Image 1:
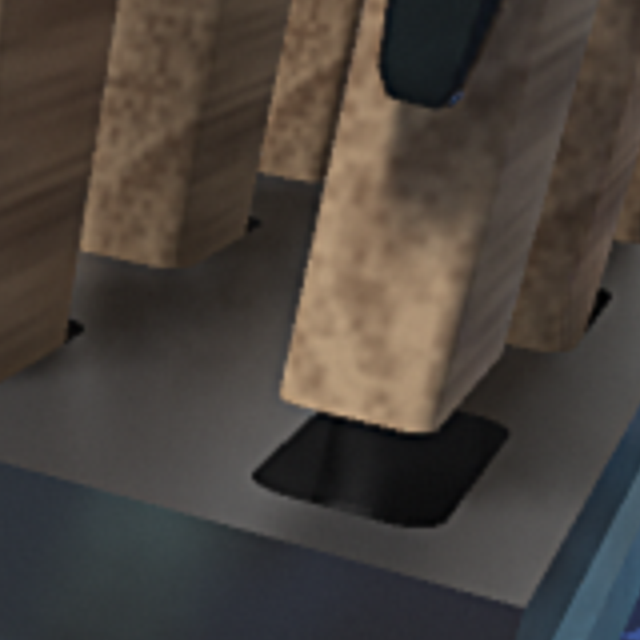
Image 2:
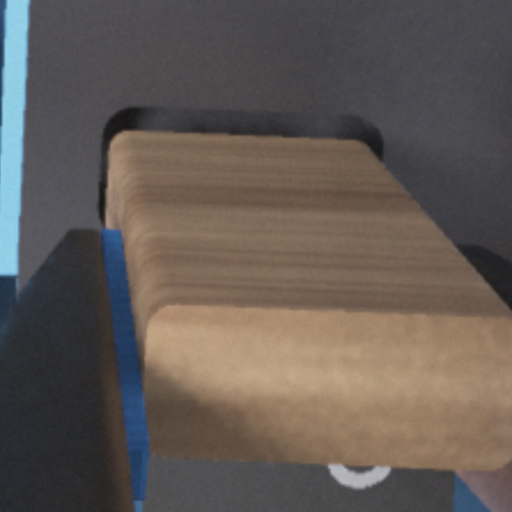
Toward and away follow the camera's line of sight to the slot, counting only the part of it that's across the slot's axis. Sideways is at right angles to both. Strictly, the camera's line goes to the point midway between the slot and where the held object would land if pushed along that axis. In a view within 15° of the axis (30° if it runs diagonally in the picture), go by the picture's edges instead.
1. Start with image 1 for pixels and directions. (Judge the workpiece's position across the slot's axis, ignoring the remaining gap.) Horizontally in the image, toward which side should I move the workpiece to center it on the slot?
The right.
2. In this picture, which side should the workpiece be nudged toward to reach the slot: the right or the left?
It should be nudged toward the right.
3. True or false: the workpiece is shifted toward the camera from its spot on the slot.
True
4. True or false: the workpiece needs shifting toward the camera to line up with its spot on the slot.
False
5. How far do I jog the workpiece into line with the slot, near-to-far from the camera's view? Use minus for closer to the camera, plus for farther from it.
+1.0 mm
